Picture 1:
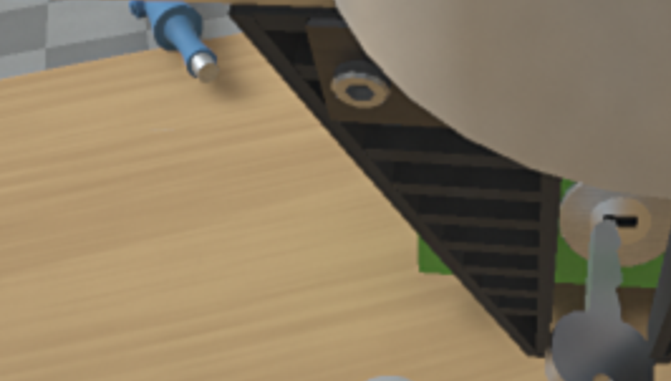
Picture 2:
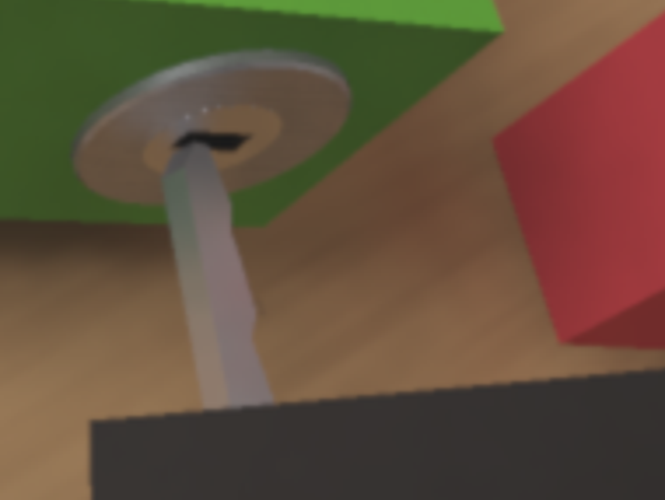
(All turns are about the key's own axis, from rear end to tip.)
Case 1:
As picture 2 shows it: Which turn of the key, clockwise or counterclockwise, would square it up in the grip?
counterclockwise

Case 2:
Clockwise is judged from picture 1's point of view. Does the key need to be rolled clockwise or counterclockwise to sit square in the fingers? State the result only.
counterclockwise

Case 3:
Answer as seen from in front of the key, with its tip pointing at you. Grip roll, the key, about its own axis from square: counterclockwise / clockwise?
counterclockwise
